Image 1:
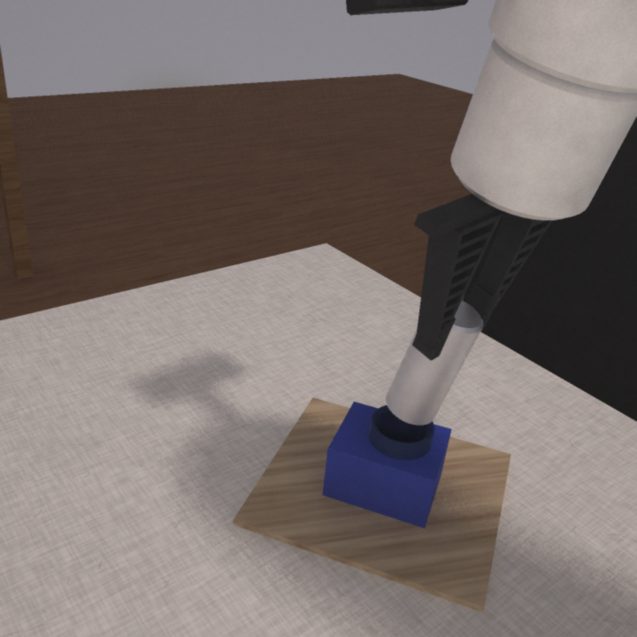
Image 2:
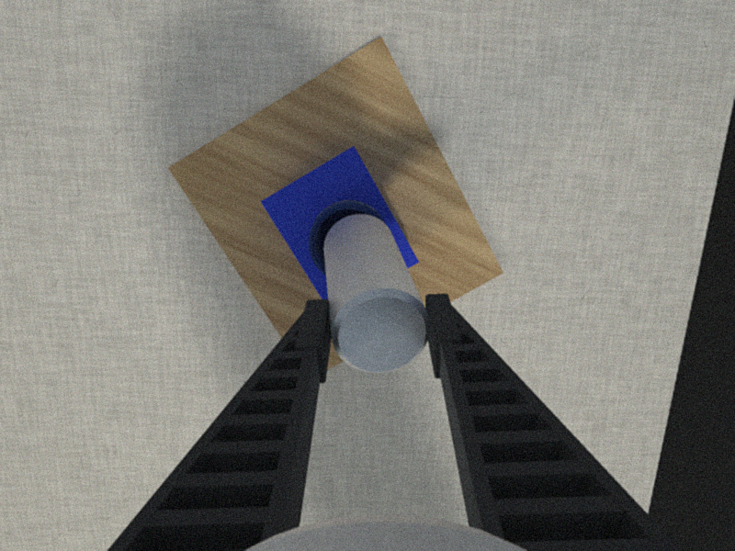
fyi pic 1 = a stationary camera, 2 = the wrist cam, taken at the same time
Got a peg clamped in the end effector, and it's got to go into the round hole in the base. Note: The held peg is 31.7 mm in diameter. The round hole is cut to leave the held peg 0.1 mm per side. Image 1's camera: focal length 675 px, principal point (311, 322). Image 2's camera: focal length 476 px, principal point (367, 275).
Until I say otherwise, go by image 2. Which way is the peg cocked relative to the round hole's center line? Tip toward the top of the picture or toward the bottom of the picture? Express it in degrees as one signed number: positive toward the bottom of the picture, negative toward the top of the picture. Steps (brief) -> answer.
Tip at (359, 246)
50 mm back along its center line: (372, 299)
If it were straight, that would be at (362, 272)
The difference has a component of 28.3 px toward the bottom of the picture
At about 2.73 px/mm, that's 28.3 / 2.73 = 10.4 mm
Its rear end leans asin(10.4 / 50) = 12° that way, so its tip points toward the top of the picture
Answer: -12
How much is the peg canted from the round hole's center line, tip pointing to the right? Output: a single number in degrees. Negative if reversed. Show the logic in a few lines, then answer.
Tip at (359, 246)
50 mm back along its center line: (372, 299)
If it were straight, that would be at (362, 272)
The difference has a component of 10.8 px to the right
At about 2.82 px/mm, that's 10.8 / 2.82 = 3.8 mm
Its rear end leans asin(3.8 / 50) = 4° that way, so its tip points to the left
Answer: -4
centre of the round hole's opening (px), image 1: (402, 423)
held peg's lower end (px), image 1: (409, 407)
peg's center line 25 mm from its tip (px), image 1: (424, 377)
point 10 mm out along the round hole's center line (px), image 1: (405, 410)
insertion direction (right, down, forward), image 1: [-0.08, 0.86, 0.50]
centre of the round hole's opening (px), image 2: (349, 243)
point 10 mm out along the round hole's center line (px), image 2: (349, 247)
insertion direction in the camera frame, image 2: [-0.04, -0.24, 0.97]
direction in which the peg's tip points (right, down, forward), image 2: [-0.12, -0.43, 0.89]
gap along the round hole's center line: 9.5 mm
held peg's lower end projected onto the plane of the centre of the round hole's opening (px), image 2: (358, 242)
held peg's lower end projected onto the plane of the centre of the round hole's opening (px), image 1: (407, 420)
